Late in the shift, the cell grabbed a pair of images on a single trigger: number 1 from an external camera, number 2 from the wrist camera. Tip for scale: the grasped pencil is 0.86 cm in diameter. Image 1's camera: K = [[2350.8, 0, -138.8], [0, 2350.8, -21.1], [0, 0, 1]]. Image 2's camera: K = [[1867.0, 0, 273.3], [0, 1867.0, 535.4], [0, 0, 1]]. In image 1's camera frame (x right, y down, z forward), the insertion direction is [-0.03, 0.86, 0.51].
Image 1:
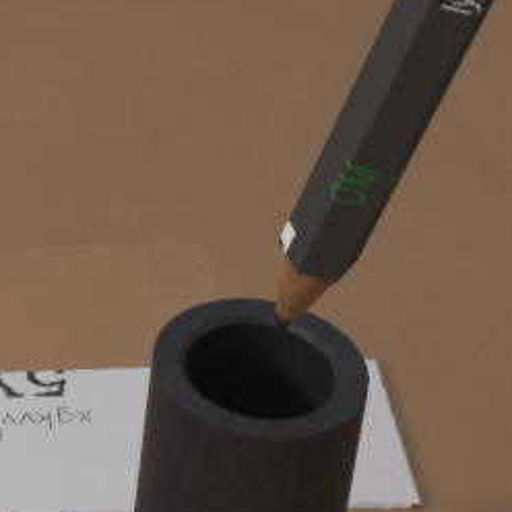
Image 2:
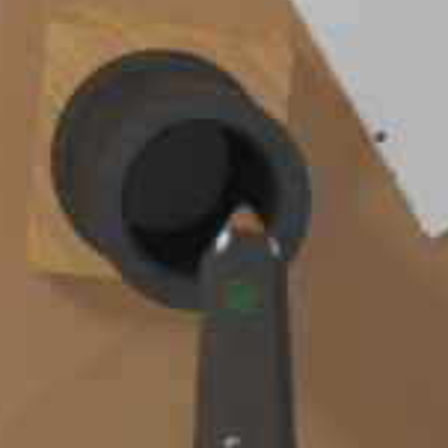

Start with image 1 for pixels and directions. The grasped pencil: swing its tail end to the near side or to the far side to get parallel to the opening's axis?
Far side
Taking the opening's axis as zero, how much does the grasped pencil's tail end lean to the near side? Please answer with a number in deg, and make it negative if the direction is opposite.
+13
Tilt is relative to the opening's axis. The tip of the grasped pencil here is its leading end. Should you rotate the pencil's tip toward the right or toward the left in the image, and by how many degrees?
Toward the right, 11°
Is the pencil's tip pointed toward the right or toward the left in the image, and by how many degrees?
Toward the left, 11°
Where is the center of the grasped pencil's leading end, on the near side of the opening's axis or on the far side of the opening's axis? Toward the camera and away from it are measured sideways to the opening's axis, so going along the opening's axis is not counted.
Far side
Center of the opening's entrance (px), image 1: (260, 365)
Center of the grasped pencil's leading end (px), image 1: (277, 330)
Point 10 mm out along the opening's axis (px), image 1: (271, 293)
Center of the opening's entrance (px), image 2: (202, 202)
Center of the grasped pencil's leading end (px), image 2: (243, 205)
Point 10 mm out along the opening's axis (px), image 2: (216, 216)
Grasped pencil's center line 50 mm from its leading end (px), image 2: (245, 441)
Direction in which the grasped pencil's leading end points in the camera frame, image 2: [-0.02, -0.54, 0.84]
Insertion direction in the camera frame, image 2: [-0.18, -0.31, 0.94]
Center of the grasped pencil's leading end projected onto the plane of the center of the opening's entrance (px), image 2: (240, 202)
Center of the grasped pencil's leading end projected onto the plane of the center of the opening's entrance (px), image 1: (275, 345)
